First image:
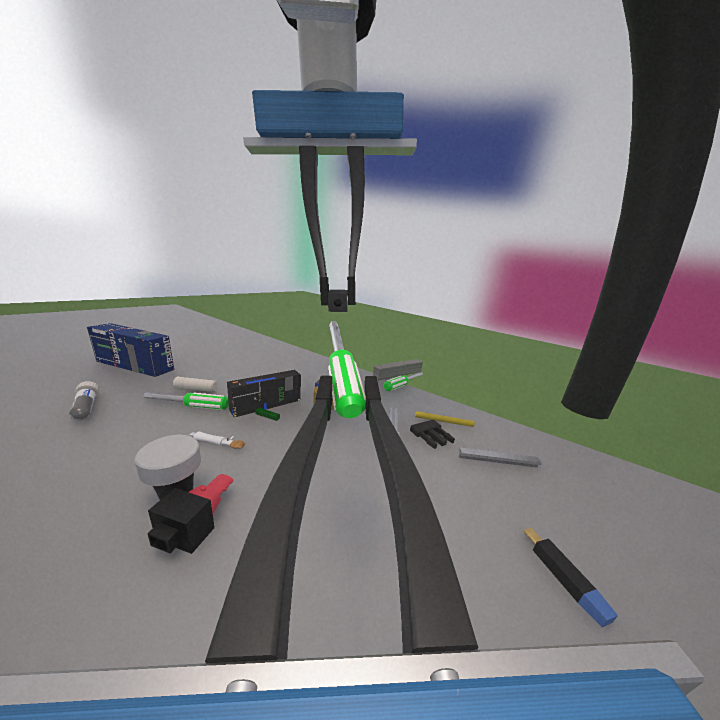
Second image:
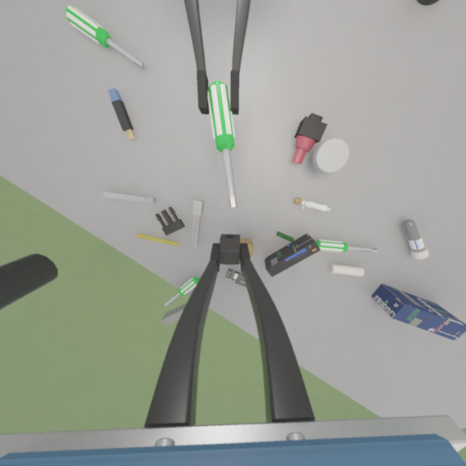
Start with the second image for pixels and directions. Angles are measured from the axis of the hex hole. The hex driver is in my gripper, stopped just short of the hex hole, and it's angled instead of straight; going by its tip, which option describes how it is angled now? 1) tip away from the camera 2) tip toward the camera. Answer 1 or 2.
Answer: 2
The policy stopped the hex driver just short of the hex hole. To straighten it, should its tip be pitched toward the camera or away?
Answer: Its tip should be pitched away from the camera.
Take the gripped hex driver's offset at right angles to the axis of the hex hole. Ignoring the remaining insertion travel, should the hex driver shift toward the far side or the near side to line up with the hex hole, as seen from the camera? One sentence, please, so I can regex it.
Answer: It should shift toward the near side.
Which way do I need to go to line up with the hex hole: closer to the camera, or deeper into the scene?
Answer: Closer to the camera.
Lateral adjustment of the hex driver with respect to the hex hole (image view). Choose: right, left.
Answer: Left
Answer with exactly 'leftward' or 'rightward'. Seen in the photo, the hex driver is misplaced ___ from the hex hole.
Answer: rightward
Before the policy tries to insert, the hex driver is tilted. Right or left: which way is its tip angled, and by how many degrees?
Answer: Right, 8 degrees
